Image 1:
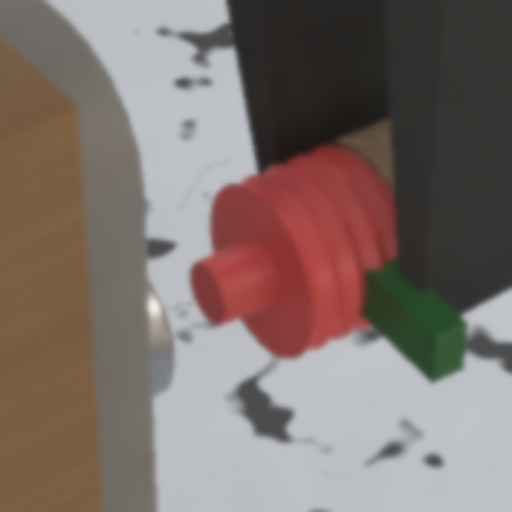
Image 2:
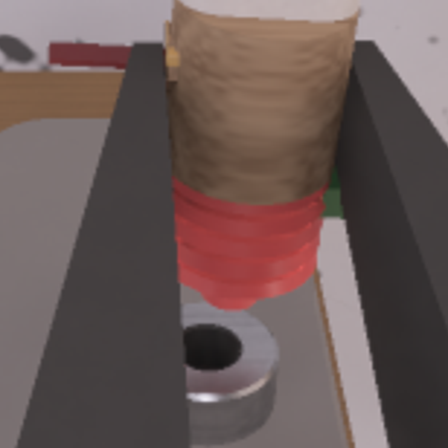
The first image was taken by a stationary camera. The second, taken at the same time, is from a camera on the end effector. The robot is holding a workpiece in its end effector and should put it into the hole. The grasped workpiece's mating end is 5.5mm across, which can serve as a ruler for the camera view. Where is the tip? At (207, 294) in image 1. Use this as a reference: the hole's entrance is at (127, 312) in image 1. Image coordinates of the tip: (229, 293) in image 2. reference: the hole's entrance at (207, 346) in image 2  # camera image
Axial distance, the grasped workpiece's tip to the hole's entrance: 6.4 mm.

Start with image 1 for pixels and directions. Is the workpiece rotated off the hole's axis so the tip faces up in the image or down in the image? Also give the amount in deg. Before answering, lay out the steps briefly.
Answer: Tip at (207, 294)
10 mm back along its center line: (310, 251)
If it were straight, that would be at (307, 245)
The difference has a component of 7.3 px down in the image
At about 12.44 px/mm, that's 7.3 / 12.44 = 0.6 mm
Its rear end leans asin(0.6 / 10) = 3° that way, so its tip points up in the image
=> up, 3°

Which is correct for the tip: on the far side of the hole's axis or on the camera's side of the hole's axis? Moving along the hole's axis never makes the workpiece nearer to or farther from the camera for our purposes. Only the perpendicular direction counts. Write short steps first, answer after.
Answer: Image 1: tip at (207, 294), hole at (127, 312)
Image 2: tip at (229, 293), hole at (207, 346)
Let g be the gap along the axis, d the offset away from image 1's camera, and s the offset downward in image 1
s ≈ 1.5 mm
In image 1 it looks 6.3 mm out along the axis: 0.92 g - 0.4 d = 6.3
In image 2 it looks 5.1 mm out along the axis: 0.74 g + 0.44 d + 0.51 s = 5.1
Solving: g = 6.4 mm, d = -1.0 mm
=> camera's side

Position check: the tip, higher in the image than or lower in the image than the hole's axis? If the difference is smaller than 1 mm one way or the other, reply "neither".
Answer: lower
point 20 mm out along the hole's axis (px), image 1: (329, 214)
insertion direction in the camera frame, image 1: [-0.81, 0.43, -0.41]
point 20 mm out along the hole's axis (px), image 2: (218, 175)
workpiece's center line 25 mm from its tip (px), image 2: (259, 56)
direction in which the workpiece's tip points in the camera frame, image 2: [-0.10, 0.86, 0.51]
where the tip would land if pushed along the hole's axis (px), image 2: (225, 344)
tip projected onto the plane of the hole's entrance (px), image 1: (140, 326)

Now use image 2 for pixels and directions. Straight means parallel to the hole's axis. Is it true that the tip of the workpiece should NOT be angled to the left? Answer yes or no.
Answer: yes
